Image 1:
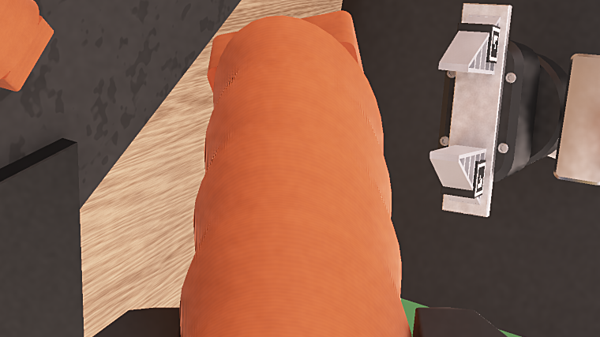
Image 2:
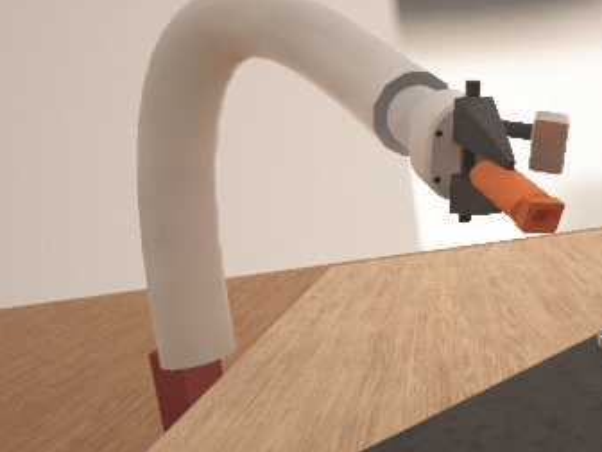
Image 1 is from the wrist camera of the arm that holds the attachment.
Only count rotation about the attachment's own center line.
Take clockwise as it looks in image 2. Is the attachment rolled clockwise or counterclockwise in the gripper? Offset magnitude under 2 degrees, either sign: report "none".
clockwise
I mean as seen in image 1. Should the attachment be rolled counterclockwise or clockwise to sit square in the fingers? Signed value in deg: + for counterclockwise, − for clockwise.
-12
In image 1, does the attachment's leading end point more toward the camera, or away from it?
away
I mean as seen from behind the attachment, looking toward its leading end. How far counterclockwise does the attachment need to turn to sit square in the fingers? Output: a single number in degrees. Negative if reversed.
-12
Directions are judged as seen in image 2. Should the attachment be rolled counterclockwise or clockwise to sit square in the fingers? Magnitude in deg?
counterclockwise, 12 degrees
